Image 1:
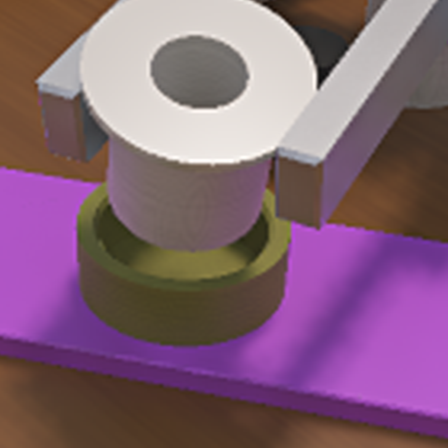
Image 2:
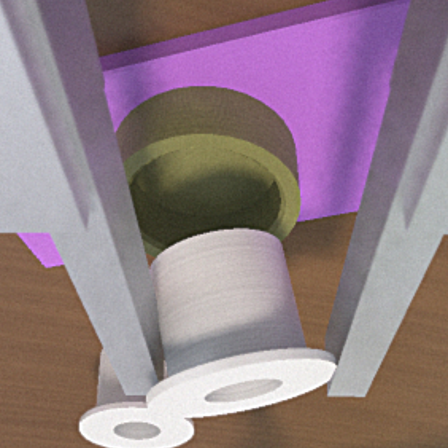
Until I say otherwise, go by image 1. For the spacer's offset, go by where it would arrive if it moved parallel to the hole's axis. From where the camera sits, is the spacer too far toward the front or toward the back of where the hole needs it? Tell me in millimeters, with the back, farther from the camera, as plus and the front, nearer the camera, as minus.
-4.8 mm

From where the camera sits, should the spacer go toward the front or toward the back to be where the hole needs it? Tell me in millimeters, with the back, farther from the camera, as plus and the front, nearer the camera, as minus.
+4.8 mm

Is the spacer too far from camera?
No

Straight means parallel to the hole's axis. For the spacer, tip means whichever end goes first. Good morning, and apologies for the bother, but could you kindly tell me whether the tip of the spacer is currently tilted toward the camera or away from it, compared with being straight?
Away

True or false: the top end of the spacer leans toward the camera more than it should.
True

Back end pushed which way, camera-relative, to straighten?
Away from the camera.

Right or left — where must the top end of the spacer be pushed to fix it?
It must be pushed to the left.

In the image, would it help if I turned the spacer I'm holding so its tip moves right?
Yes
